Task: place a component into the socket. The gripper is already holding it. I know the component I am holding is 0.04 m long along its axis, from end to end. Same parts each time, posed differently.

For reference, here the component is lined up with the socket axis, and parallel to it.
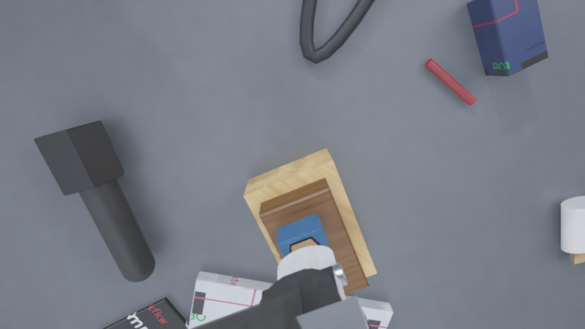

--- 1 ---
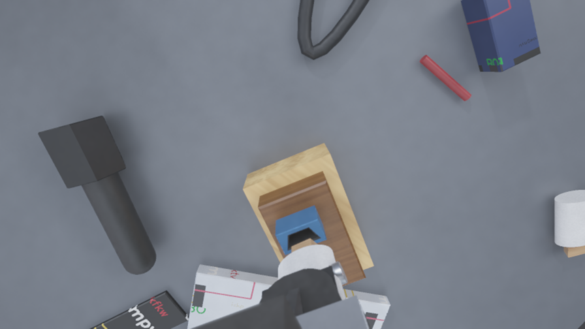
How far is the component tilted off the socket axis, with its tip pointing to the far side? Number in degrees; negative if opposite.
0
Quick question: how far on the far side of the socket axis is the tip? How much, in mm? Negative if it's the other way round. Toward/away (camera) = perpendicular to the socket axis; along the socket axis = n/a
1.9
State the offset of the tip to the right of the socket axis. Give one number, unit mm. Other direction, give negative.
0.5
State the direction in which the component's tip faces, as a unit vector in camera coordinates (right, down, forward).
[-0.04, -0.31, 0.95]

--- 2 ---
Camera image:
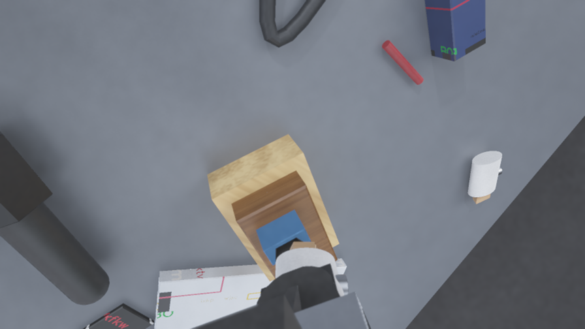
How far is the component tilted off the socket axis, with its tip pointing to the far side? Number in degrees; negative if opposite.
17
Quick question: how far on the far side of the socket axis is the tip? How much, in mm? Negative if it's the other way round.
-0.2
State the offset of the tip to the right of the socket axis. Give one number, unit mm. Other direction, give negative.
5.6
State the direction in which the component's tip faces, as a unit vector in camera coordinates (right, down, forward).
[-0.04, -0.31, 0.95]

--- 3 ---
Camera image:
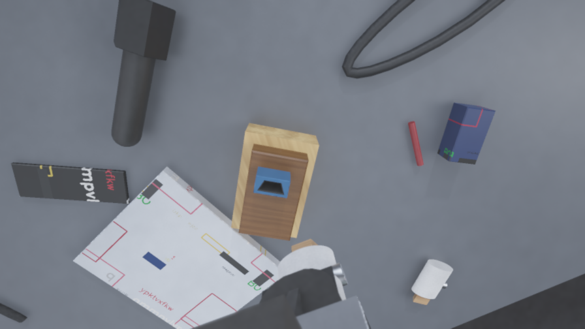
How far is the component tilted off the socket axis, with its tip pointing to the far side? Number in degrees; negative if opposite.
3
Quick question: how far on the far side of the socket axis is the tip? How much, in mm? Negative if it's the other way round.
4.1
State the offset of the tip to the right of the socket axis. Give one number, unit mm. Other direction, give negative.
14.9
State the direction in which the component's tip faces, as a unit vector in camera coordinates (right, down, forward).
[-0.04, -0.31, 0.95]

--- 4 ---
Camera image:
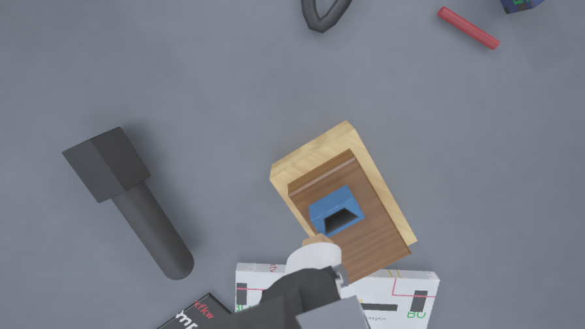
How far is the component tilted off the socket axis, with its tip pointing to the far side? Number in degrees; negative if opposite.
-4
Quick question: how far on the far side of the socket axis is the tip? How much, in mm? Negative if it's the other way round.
6.7
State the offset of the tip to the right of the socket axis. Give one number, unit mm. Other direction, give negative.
-10.8
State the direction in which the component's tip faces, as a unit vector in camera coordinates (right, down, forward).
[0.15, -0.42, 0.90]

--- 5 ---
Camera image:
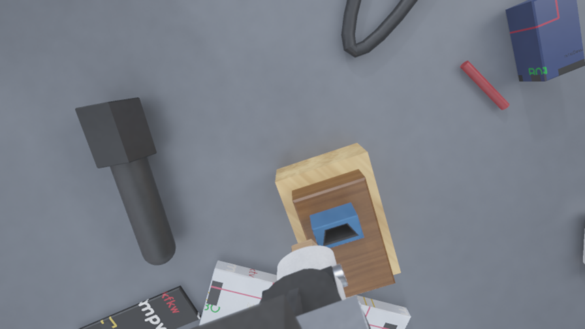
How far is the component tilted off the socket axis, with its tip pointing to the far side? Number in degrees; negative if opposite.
-3
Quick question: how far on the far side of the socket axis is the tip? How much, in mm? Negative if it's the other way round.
2.8
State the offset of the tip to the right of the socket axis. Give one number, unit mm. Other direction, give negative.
-15.0
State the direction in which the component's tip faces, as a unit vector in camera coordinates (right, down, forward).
[-0.04, -0.31, 0.95]

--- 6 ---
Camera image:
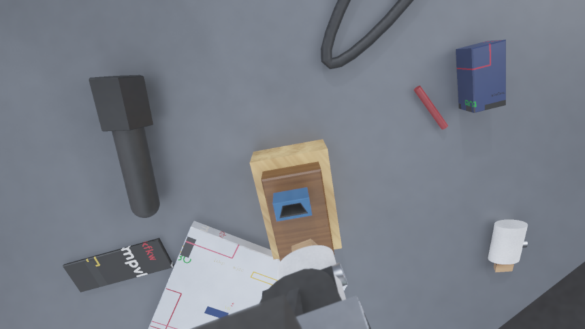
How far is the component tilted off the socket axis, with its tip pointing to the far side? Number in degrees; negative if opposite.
2
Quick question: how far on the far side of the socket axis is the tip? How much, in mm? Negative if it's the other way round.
-1.5
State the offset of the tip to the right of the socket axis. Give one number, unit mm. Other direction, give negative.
3.6
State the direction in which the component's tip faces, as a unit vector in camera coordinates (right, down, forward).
[-0.04, -0.31, 0.95]
